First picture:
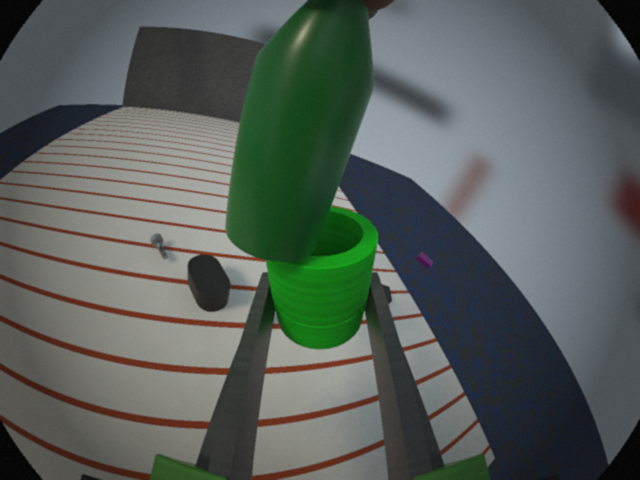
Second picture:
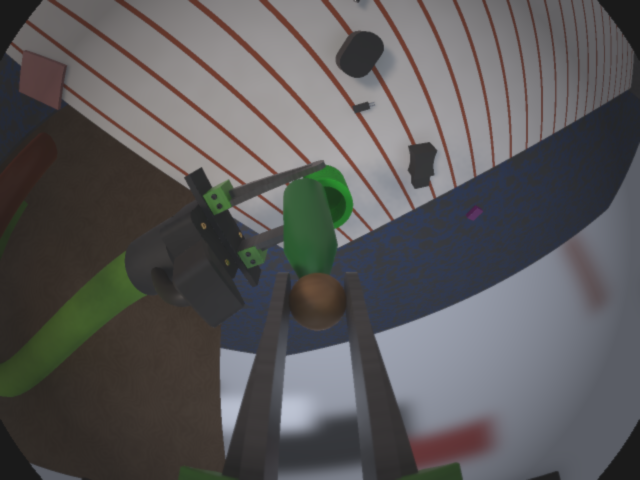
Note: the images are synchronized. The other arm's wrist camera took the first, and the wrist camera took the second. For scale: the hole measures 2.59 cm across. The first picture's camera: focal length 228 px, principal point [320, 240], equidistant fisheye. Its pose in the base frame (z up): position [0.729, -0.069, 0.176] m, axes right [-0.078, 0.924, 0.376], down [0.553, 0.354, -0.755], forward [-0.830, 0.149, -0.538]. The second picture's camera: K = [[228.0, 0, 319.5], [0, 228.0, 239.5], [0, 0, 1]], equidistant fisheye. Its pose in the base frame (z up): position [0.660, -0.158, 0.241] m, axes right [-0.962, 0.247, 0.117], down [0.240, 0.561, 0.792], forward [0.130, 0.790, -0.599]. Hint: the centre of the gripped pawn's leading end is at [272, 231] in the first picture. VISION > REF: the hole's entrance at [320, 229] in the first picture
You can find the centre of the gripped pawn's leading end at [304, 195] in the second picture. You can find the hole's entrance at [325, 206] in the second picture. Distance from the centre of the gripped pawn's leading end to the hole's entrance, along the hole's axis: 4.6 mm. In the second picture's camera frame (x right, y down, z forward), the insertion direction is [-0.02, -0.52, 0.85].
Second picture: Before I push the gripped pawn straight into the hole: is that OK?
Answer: No. Tilt the gripped pawn's rear end 6° left and 16° closer to the camera, pivoting on its leading end. Move the gripped pawn 12.4 mm right and 8.6 mm farther from the camera. Then slide it straight in.
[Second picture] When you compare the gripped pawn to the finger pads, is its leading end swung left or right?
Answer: Left
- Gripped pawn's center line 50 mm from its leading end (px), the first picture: [329, 30]
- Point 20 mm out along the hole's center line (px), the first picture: [320, 164]
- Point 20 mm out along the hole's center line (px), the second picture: [326, 220]
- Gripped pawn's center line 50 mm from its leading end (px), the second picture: [313, 265]
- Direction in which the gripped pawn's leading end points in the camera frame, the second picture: [-0.12, -0.73, 0.67]
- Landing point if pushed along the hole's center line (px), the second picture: [304, 192]
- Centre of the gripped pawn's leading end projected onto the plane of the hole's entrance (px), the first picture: [273, 245]
